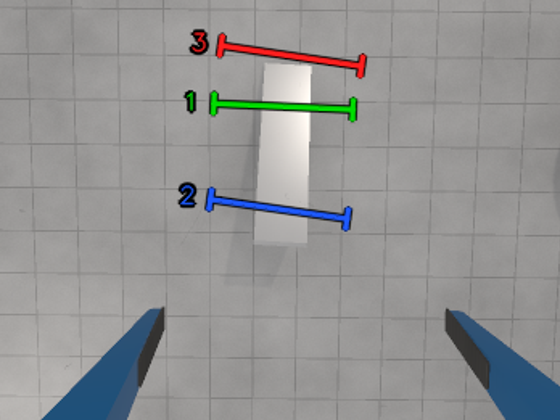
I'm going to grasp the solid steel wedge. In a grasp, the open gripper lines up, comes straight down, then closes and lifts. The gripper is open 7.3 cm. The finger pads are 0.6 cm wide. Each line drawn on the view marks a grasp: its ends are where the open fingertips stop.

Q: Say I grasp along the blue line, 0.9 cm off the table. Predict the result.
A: It's held firmly, and lifts cleanly.
